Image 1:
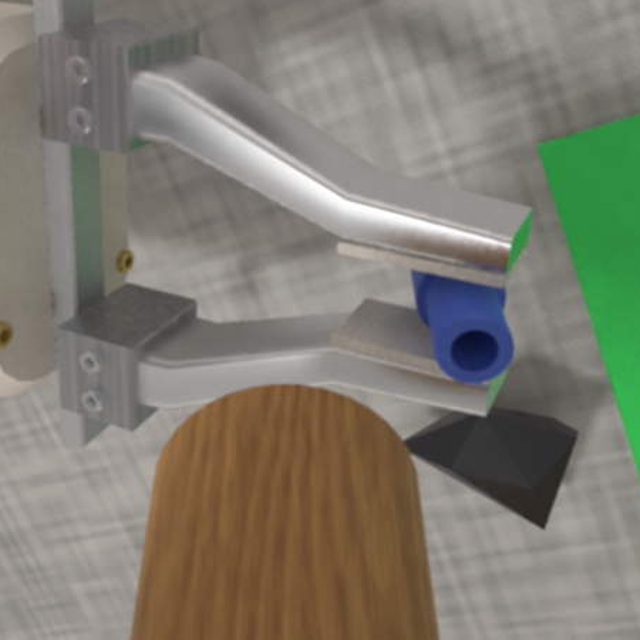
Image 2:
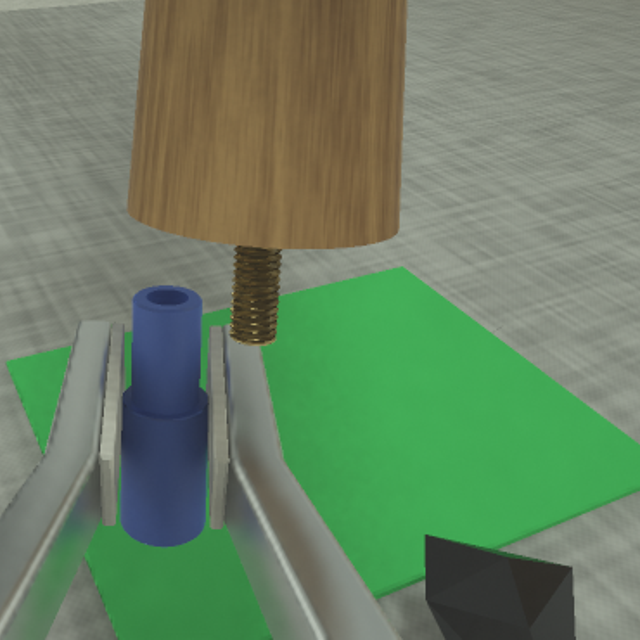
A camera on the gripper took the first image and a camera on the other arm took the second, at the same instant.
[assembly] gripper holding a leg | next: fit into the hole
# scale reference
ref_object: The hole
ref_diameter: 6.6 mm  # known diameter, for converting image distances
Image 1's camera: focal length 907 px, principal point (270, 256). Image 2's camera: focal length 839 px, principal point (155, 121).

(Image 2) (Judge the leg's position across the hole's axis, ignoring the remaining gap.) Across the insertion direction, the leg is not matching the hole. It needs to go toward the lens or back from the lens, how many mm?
Back from the lens, 24.6 mm.

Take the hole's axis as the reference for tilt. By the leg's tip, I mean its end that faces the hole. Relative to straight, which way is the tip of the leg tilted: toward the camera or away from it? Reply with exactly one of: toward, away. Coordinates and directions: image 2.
toward

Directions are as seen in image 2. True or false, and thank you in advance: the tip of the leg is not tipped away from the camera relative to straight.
True

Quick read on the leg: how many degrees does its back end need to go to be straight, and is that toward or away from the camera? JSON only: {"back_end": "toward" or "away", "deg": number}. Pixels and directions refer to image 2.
{"back_end": "toward", "deg": 4}

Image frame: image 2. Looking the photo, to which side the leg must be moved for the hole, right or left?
Left

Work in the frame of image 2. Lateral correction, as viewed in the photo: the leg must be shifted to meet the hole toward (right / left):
Left

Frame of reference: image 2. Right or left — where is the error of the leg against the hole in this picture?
Right
